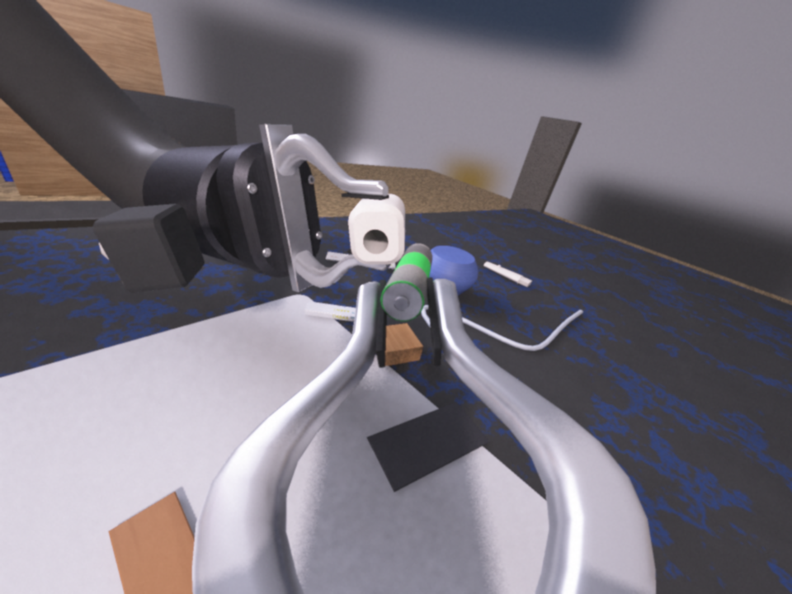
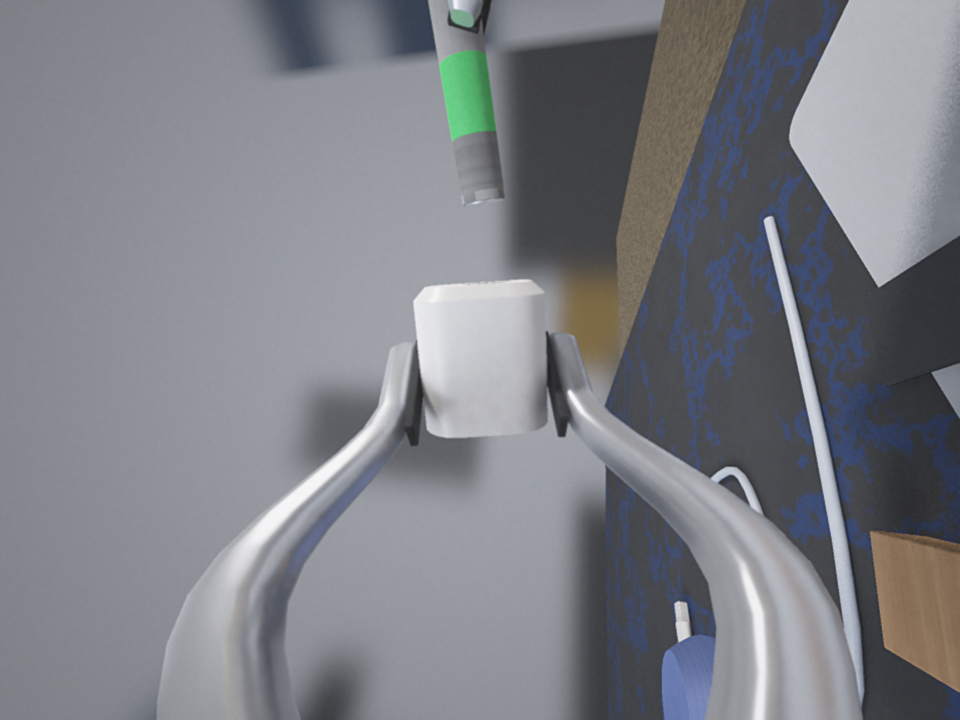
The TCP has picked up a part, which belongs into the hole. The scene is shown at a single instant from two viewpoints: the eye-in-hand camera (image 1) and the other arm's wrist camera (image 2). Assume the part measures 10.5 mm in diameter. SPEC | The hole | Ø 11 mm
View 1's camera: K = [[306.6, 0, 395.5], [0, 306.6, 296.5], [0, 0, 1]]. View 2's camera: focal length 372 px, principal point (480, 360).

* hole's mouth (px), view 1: (375, 241)
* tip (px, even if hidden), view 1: (418, 257)
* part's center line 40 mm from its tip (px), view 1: (404, 296)
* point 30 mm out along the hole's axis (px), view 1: (366, 267)
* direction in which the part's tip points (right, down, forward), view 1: [0.16, -0.36, 0.92]
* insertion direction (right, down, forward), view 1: [0.04, -0.45, 0.89]
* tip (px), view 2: (484, 202)
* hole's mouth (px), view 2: (487, 283)
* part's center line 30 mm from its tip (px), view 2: (462, 56)
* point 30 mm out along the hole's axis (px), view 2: (478, 123)
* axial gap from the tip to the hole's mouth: 18.9 mm
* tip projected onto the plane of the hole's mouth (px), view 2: (489, 281)
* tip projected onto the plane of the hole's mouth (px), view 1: (417, 242)

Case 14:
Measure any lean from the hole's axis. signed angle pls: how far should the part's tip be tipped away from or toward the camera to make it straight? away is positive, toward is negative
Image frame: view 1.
-4.6°

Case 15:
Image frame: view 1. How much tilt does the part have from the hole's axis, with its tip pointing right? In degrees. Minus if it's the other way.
7.3

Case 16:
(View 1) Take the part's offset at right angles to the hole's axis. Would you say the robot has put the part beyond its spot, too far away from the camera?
No

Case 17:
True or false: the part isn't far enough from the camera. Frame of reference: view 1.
True

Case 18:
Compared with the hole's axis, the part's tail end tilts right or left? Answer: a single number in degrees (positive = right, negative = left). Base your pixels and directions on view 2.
-5.6

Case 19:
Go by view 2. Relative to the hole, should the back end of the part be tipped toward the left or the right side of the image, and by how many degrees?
Toward the right side, 5.6 degrees
